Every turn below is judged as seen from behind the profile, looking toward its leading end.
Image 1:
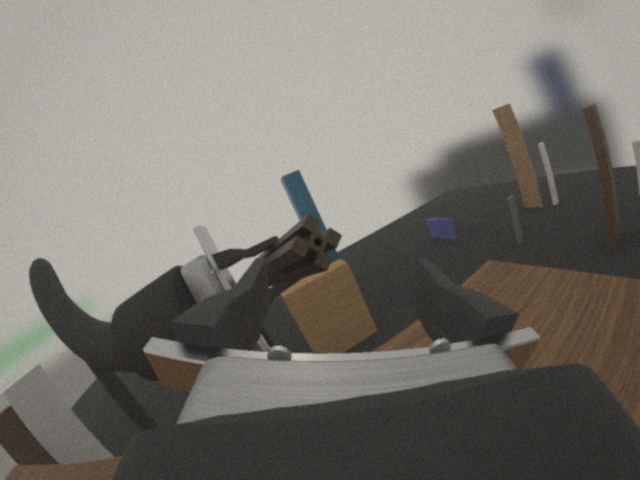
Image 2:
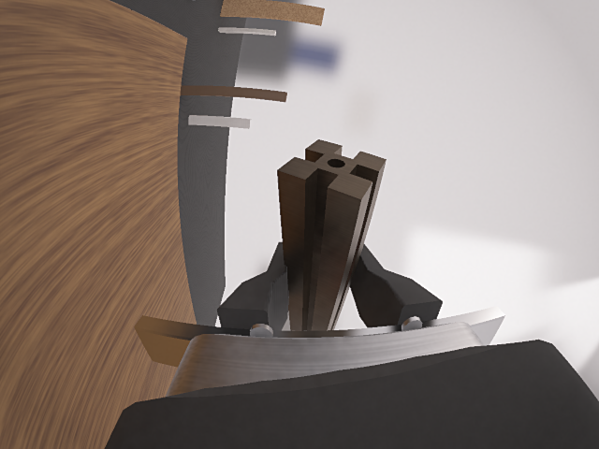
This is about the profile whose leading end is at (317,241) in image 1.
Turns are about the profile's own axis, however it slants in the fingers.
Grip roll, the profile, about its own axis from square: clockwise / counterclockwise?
Clockwise
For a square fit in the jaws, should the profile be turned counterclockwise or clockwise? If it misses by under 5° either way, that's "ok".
Counterclockwise
